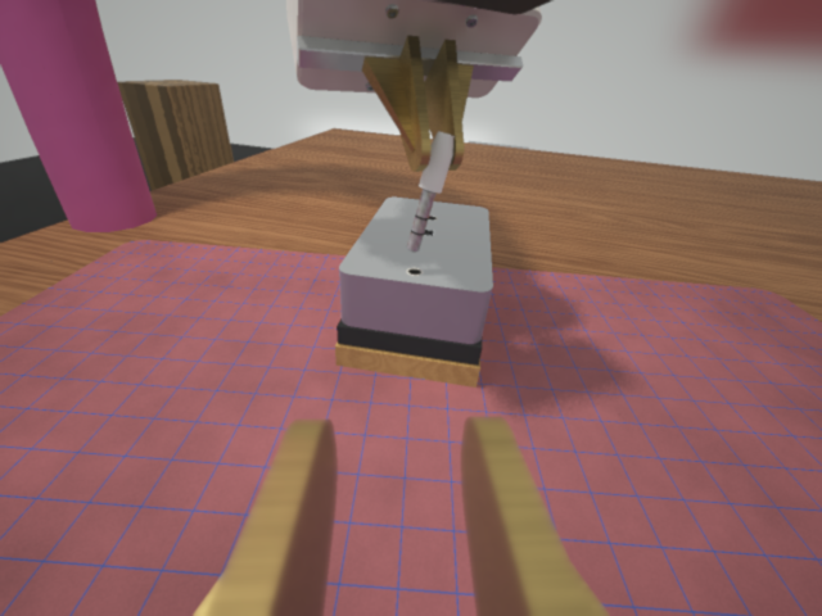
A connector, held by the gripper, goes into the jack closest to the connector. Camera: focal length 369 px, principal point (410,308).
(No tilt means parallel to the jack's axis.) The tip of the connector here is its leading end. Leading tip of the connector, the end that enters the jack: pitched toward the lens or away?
Toward the lens
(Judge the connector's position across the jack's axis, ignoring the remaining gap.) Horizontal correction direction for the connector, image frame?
right
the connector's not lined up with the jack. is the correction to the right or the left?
to the right
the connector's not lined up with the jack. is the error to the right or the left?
to the left
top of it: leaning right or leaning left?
right
